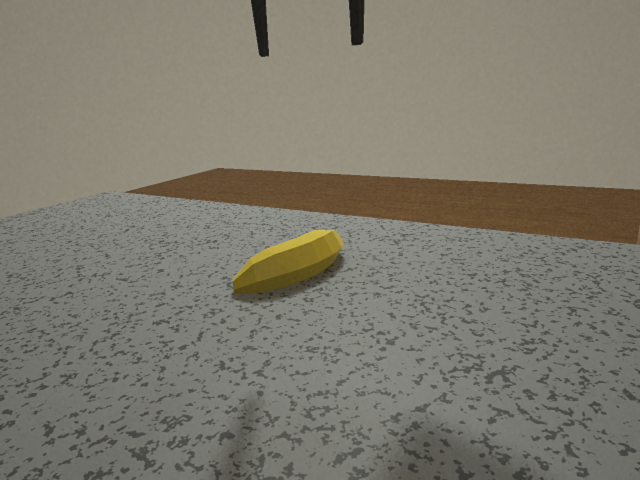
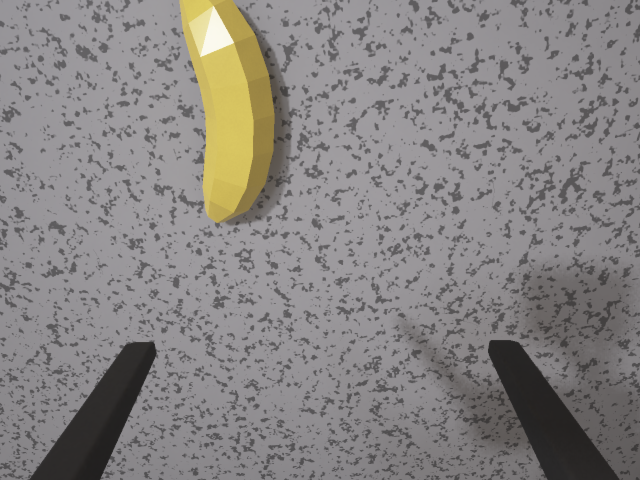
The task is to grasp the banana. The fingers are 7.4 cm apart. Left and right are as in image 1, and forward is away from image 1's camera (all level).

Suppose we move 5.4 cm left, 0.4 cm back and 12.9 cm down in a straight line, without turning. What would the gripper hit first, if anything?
Nothing
